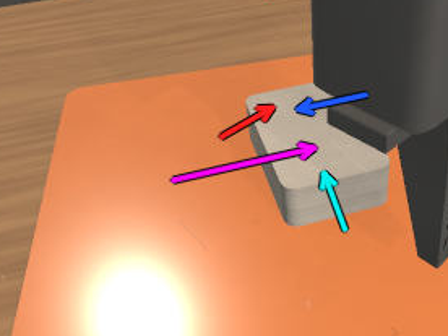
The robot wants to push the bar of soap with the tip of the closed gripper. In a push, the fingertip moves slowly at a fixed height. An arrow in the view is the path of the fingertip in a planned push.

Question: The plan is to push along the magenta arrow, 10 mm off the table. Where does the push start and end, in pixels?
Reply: From (173, 180) to (314, 148)

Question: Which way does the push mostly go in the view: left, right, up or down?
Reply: right

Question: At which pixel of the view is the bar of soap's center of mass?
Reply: (312, 146)

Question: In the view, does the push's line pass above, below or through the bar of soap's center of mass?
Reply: Through it

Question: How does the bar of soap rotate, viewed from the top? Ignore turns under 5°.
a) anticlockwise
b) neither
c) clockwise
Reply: b
